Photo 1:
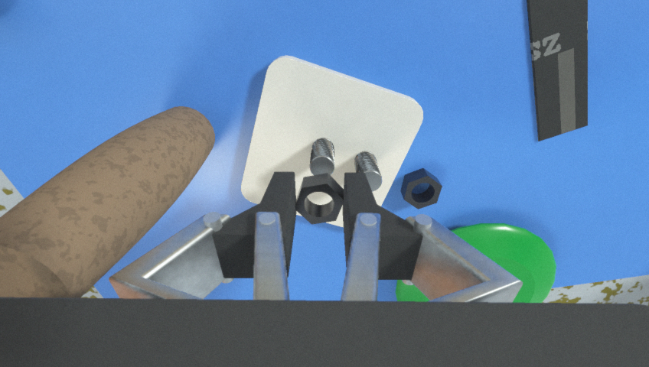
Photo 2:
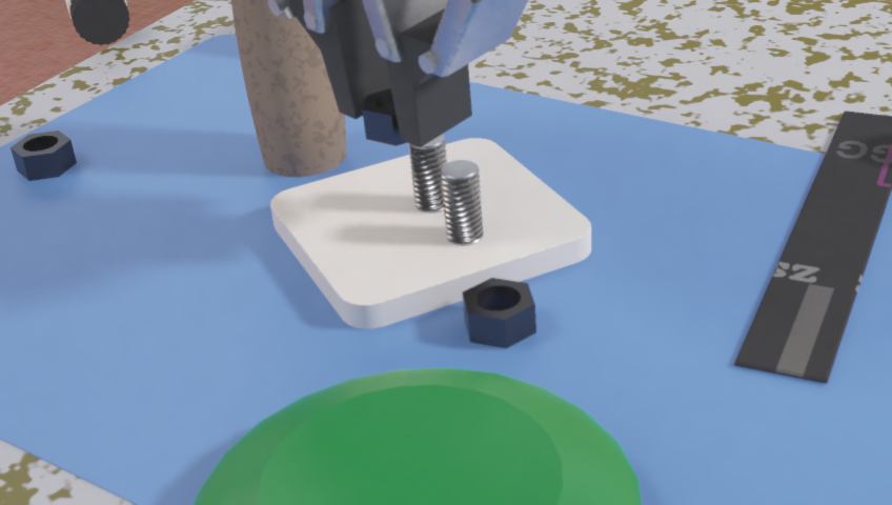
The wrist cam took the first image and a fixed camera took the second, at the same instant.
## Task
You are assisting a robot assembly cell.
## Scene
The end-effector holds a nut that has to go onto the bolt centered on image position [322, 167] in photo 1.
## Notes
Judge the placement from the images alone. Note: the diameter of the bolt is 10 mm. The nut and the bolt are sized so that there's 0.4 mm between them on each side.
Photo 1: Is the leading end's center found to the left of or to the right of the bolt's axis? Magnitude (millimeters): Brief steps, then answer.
Leading end at (320, 192), bolt at (322, 167)
Gap along the axis ≈ 5.3 mm
Pushed straight on, it lands at (320, 186)
Its miss has a component of 0.7 px to the left
Scale that way ≈ 2.55 px/mm
Offset = 0.7 / 2.55 = 0.3 mm
Answer: left, 0.3 mm
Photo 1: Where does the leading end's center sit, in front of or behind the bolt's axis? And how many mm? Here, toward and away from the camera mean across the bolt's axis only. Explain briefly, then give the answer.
Photo 1: leading end at (320, 192), bolt at (322, 167)
Photo 2: leading end at (399, 130), bolt at (426, 138)
Let g be the gap along the axis, d the offset away from photo 1's camera, and s the offset to the right in photo 1
s ≈ -0.3 mm
In photo 1 it looks 9.7 mm out along the axis: 0.44 g + 0.9 d = 9.7
In photo 2 it looks 2.6 mm out along the axis: 0.9 g - 0.27 d - 0.35 s = 2.6
Solving: g = 5.2 mm, d = 8.2 mm
Answer: behind, 8.2 mm
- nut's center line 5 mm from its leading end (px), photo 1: (319, 199)
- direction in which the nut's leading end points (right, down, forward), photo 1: [0.04, -0.48, 0.88]
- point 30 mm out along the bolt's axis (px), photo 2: (416, 31)
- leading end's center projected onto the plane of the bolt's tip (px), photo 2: (401, 149)
